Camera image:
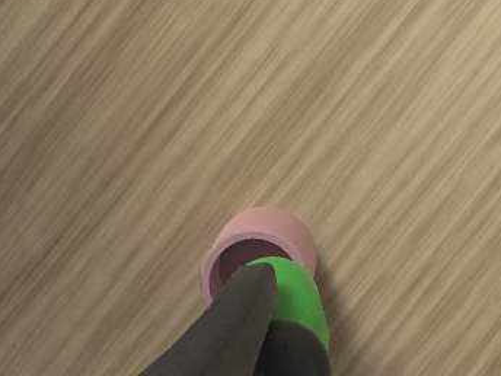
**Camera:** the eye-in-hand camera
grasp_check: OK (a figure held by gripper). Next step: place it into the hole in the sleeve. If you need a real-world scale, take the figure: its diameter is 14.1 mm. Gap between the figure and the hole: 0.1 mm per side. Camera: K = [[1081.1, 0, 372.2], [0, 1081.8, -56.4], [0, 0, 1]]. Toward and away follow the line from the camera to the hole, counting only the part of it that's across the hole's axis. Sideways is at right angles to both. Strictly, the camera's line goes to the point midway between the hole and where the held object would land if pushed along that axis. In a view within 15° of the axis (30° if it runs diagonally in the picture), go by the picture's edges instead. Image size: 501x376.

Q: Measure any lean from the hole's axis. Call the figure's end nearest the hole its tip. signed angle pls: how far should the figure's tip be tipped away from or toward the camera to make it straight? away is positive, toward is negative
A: -5°
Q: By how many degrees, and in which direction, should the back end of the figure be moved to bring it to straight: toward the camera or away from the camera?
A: 5°, away from the camera
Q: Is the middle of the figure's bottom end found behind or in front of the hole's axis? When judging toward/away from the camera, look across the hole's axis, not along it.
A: in front
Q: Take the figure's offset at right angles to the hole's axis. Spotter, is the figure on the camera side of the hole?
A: Yes
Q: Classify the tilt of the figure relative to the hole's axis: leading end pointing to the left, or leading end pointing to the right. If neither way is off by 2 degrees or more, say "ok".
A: left
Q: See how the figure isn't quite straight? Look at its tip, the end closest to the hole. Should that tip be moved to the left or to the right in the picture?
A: Right
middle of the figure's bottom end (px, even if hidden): (271, 304)
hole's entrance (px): (254, 283)
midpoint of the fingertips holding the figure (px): (269, 346)
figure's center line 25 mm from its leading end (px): (278, 366)
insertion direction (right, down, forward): [0.03, -0.01, 1.00]
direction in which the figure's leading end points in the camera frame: [-0.13, 0.02, 0.99]
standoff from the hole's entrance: 11.6 mm
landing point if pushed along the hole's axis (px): (280, 278)
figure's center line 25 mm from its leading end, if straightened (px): (245, 374)
